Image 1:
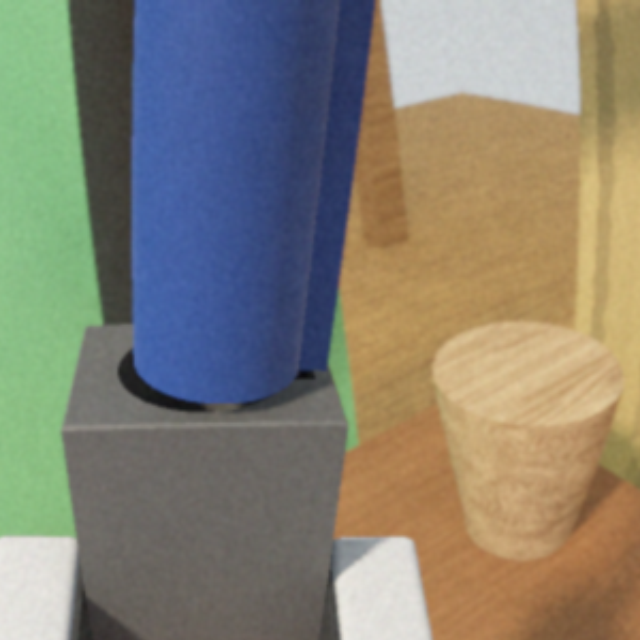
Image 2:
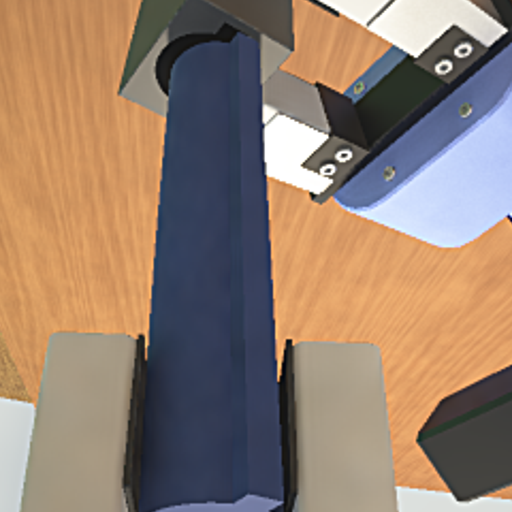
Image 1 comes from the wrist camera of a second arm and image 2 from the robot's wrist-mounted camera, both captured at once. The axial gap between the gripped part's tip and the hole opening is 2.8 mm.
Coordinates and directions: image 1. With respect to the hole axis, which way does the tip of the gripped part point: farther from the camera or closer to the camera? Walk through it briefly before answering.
Tip at (216,358)
30 mm back along its center line: (229,127)
If it were straight, that would be at (220,125)
The difference has a component of 1.3 px closer to the camera
At about 1.68 px/mm, that's 1.3 / 1.68 = 0.8 mm
Its rear end leans asin(0.8 / 30) = 2° that way, so its tip points farther from the camera
Answer: farther
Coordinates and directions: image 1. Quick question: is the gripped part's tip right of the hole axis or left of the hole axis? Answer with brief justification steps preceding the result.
Tip at (216,358), hole at (202,367)
Gap along the axis ≈ 2.8 mm
Pushed straight in, it lands at (216,376)
Its miss has a component of 13.8 px right
Scale that way ≈ 7.62 px/mm
Offset = 13.8 / 7.62 = 1.8 mm
Answer: right
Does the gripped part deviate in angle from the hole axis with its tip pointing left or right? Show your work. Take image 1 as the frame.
Tip at (216,358)
30 mm back along its center line: (229,127)
If it were straight, that would be at (220,125)
The difference has a component of 9.2 px right
At about 9.09 px/mm, that's 9.2 / 9.09 = 1.0 mm
Its rear end leans asin(1.0 / 30) = 2° that way, so its tip points left
Answer: left
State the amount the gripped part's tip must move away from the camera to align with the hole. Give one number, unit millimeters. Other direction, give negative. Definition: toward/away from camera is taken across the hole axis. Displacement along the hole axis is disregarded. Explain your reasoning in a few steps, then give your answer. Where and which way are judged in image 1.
Image 1: tip at (216,358), hole at (202,367)
Image 2: tip at (215,79), hole at (203,72)
Let g be the gap along the axis, d the offset away from image 1's camera, and s the offset to the right in image 1
s ≈ 1.8 mm
In image 1 it looks 1.1 mm out along the axis: 0.87 g + 0.49 d - 0.01 s = 1.1
In image 2 it looks 3.1 mm across the axis (right is positive): -0.88 d + 0.48 s = 3.1
Solving: g = 2.7 mm, d = -2.5 mm
Answer: 2.5
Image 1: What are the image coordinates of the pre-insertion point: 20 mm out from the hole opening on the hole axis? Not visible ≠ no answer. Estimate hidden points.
(203,223)
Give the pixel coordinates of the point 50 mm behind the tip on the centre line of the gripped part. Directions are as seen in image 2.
(212,236)
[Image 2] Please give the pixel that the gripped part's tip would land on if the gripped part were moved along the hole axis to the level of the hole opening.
(216,73)
